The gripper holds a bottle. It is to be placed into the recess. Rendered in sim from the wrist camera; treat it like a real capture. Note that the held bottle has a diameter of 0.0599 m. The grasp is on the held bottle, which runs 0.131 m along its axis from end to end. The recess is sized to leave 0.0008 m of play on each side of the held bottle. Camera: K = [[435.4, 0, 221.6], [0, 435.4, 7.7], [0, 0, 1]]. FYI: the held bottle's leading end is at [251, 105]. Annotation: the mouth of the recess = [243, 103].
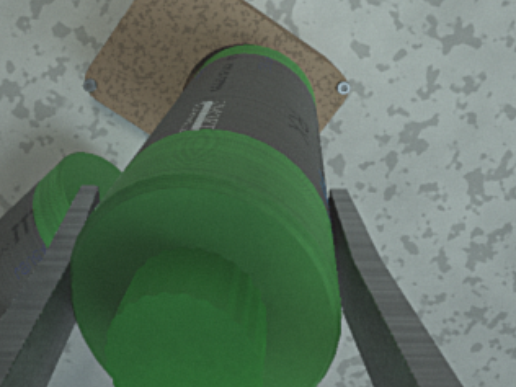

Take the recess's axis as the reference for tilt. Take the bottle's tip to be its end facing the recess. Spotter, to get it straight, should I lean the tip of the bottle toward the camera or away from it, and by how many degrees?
Toward the camera, 2°

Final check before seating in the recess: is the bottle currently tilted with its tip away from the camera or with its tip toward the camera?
It is tilted with its tip 2° away from the camera.

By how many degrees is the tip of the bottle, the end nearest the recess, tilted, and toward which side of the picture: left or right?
10° to the right

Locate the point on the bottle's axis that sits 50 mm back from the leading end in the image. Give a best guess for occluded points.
[238, 155]

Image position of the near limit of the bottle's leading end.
[242, 48]

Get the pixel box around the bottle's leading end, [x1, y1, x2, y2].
[194, 48, 311, 160]

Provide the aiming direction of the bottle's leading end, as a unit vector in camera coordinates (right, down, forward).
[0.16, -0.15, 0.98]

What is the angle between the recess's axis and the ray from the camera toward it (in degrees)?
21°

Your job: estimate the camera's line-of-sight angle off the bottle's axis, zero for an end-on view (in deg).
22°

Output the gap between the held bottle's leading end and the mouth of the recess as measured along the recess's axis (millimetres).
8.1 mm

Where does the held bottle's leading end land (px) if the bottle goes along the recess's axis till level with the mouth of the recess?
[250, 99]

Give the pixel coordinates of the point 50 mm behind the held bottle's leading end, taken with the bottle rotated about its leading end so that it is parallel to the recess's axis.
[262, 156]

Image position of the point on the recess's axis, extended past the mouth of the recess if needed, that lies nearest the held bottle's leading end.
[243, 110]
